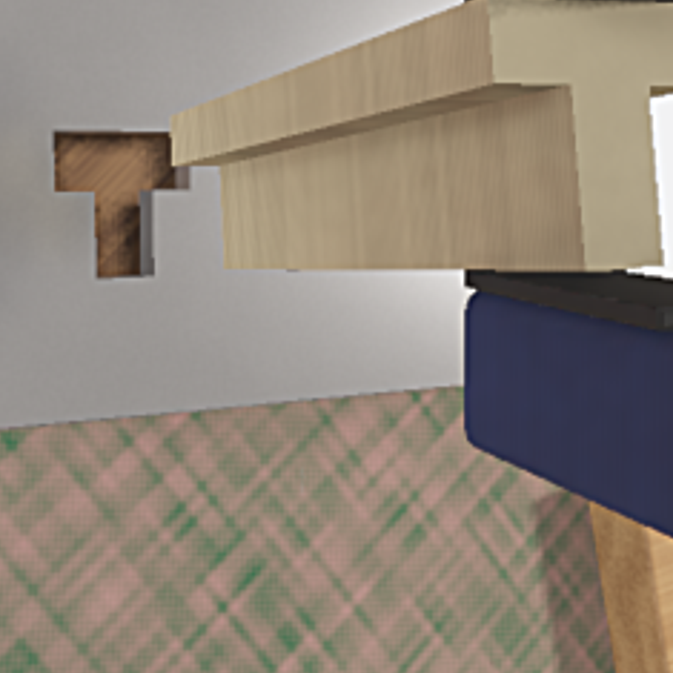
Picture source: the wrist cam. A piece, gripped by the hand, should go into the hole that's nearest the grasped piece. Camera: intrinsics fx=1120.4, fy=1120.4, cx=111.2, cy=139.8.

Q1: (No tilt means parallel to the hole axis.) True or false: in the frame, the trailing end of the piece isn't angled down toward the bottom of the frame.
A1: True
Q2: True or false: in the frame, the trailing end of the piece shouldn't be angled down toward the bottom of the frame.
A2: False
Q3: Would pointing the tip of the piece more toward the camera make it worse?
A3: No
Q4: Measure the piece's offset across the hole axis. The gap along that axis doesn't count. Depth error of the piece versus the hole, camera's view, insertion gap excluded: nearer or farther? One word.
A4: farther
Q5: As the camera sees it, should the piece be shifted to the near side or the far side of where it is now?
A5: the near side
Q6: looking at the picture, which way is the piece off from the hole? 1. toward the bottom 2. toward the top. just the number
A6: 2
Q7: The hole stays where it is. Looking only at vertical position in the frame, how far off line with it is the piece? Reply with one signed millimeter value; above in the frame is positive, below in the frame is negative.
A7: +1.5 mm
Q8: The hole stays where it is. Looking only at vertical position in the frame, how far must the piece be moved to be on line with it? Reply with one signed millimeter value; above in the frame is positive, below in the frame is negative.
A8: -1.5 mm
